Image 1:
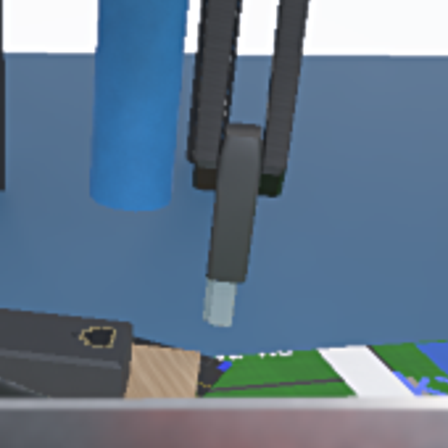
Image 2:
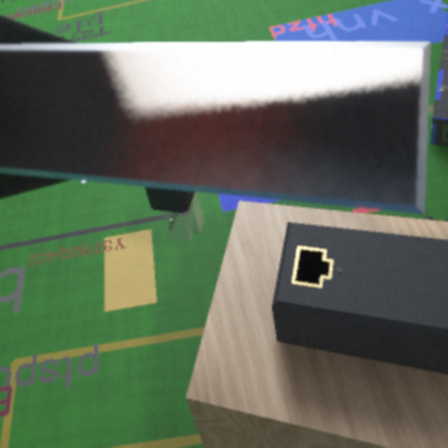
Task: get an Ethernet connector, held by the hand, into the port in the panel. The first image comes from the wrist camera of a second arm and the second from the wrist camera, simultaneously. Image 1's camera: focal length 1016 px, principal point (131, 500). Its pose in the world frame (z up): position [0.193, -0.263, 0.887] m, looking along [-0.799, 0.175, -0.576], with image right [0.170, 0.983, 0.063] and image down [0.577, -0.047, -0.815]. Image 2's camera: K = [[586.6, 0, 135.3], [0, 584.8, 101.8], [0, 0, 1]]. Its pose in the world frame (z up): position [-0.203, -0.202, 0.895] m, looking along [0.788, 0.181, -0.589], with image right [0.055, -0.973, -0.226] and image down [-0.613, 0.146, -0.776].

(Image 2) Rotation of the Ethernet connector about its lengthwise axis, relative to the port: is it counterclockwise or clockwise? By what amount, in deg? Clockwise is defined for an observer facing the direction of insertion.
0 degrees
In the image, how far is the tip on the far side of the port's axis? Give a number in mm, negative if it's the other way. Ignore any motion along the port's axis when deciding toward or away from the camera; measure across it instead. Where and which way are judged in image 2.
12.8
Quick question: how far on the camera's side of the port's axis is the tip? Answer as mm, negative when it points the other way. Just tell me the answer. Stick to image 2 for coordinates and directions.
-12.8
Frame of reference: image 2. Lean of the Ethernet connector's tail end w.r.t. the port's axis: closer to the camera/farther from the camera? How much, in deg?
0 degrees
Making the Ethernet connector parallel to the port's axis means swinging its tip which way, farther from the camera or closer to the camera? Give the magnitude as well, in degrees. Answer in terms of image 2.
0 degrees
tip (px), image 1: (220, 318)
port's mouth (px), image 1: (100, 337)
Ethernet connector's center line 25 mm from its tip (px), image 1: (230, 239)
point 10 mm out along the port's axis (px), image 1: (102, 307)
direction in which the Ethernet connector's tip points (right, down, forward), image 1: [-0.06, 0.81, 0.58]
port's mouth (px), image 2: (309, 266)
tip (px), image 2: (184, 225)
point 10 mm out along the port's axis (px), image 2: (307, 244)
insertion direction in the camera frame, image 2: [0.23, 0.78, 0.59]
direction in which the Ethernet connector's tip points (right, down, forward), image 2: [0.22, 0.78, 0.58]
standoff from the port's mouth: 11.0 mm
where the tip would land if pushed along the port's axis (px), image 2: (191, 248)
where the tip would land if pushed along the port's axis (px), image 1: (216, 350)
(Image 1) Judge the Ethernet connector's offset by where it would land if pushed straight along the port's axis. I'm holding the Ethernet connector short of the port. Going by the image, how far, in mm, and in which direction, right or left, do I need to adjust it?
36.6 mm, left
